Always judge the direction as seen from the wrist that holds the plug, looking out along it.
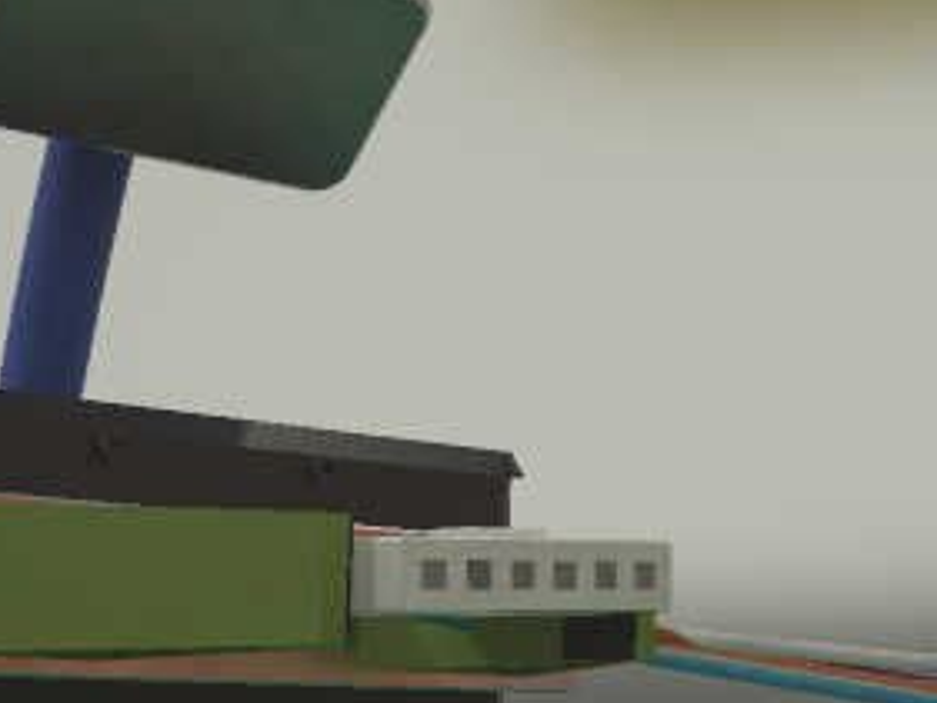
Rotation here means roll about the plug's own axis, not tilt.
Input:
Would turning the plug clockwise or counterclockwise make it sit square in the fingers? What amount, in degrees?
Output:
counterclockwise, 3°
